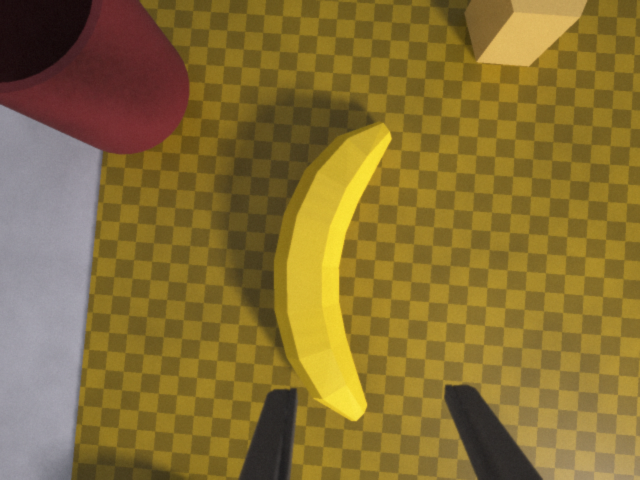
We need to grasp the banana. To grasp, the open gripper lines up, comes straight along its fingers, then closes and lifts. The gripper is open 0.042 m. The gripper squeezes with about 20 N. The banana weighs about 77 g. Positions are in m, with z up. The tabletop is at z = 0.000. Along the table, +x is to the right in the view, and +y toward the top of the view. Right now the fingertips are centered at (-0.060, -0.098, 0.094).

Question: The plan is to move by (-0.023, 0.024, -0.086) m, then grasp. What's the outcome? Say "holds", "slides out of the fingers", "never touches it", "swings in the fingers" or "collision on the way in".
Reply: holds
